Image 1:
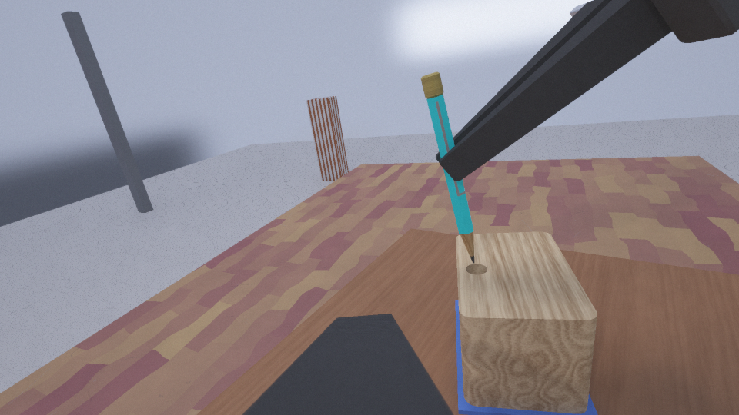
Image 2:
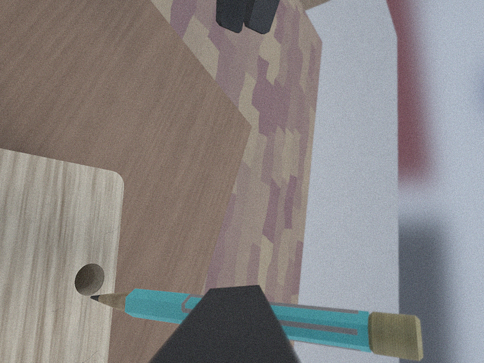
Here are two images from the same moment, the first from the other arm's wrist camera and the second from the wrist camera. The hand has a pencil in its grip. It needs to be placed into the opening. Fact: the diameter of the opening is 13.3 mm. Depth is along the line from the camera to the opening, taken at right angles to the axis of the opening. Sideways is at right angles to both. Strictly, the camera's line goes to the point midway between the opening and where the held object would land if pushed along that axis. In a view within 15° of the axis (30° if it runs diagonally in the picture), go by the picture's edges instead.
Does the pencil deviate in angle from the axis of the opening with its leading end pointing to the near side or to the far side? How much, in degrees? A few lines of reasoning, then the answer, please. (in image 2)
Leading end at (91, 297)
50 mm back along its center line: (187, 309)
If it were straight, that would be at (171, 317)
The difference has a component of 14.7 px to the far side
At about 2.03 px/mm, that's 14.7 / 2.03 = 7.2 mm
Its tail end leans asin(7.2 / 50) = 8° that way, so its leading end points to the near side
Answer: near side, 8 degrees
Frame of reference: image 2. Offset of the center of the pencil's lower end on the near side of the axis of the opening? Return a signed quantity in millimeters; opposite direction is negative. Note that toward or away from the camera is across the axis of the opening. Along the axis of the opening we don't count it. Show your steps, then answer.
Image 2: leading end at (91, 297), opening at (90, 279)
Image 1: leading end at (473, 262), opening at (476, 269)
Let g be the gap along the axis, d the offset away from image 2's camera, and s the offset downward in image 2
s ≈ 6.8 mm
In image 2 it looks 2.8 mm out along the axis: 0.51 g + 0.86 d - 0.04 s = 2.8
In image 1 it looks 4.0 mm out along the axis: 0.85 g + 0.12 d + 0.51 s = 4.0
Solving: g = 0.1 mm, d = 3.5 mm
Answer: -3.5
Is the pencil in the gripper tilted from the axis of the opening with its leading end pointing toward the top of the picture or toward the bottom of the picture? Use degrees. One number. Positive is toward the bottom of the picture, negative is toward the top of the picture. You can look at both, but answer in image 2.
4
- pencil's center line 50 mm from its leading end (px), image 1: (457, 194)
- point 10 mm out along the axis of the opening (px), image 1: (476, 255)
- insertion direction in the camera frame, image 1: [0.14, 0.93, 0.35]
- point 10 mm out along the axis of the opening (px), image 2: (103, 281)
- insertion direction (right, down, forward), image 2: [-0.81, 0.08, 0.59]
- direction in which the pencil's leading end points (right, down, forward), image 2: [-0.89, 0.08, 0.45]
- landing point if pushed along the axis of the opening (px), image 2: (91, 297)
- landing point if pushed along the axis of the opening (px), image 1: (473, 263)
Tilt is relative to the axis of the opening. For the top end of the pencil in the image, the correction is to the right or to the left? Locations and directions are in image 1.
right
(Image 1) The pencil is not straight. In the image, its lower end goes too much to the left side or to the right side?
right
